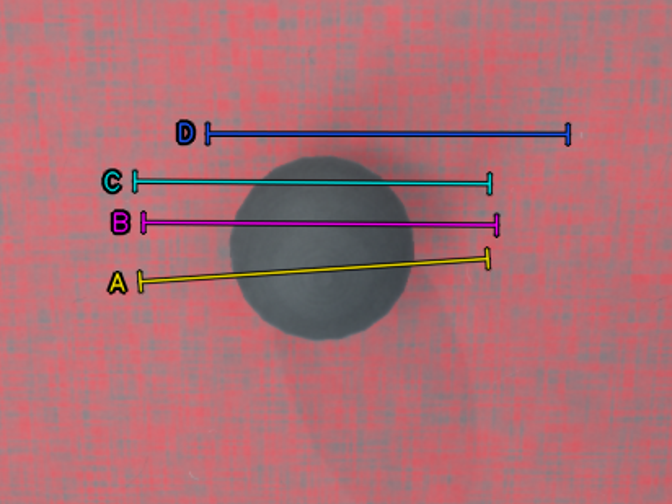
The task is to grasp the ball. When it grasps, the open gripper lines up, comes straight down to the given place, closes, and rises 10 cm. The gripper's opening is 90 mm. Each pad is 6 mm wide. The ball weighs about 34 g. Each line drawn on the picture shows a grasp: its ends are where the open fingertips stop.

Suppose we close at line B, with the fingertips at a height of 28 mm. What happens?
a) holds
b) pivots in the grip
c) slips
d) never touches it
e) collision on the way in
a
